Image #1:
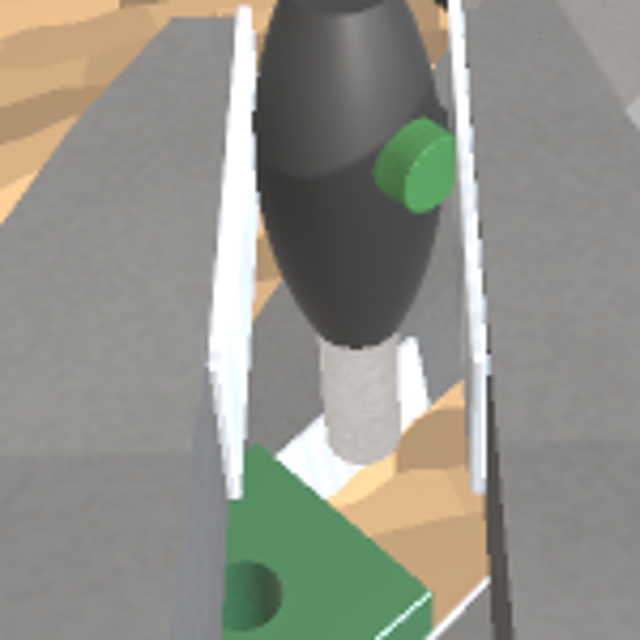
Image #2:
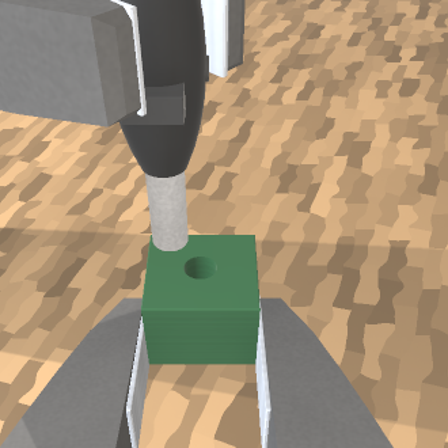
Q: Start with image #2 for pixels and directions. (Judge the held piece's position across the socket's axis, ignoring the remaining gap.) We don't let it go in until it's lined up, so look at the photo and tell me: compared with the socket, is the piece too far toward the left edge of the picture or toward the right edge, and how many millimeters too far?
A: Toward the left edge, 4.9 mm

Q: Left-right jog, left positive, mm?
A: -4.9 mm

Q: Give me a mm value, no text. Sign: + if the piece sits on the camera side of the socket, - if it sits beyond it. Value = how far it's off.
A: 9.5

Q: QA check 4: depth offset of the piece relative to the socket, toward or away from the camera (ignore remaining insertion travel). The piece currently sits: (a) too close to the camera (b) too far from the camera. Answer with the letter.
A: a

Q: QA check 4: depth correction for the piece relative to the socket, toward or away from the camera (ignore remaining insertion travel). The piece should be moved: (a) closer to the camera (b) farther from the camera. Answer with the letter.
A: b
